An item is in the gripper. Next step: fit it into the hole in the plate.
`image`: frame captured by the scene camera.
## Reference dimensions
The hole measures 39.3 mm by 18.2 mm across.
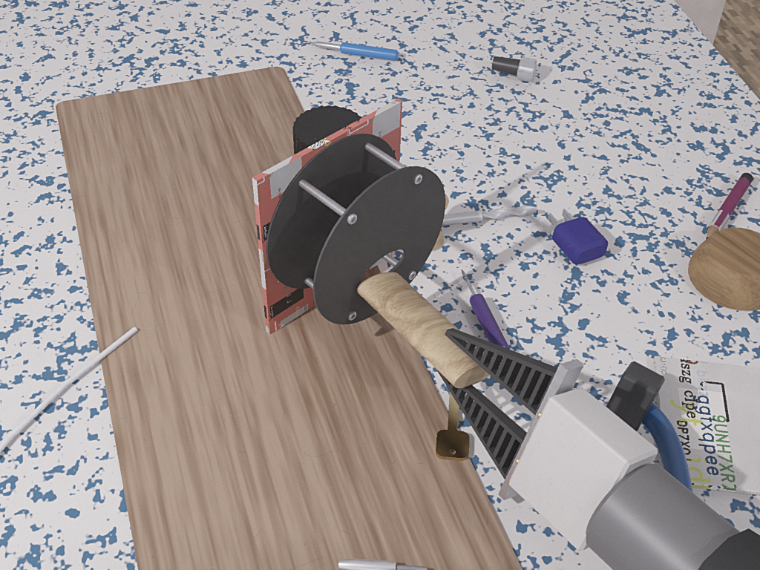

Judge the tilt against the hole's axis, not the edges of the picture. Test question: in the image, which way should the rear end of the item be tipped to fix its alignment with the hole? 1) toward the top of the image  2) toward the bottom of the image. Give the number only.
1
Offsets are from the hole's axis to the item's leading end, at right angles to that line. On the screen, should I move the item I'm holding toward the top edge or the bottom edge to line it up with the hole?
top
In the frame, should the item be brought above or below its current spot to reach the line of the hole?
Above
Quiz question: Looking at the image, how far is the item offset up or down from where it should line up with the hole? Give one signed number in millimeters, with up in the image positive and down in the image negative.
-10.2 mm
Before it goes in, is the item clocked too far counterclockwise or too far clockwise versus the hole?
clockwise
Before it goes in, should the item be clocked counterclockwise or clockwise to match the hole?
counterclockwise
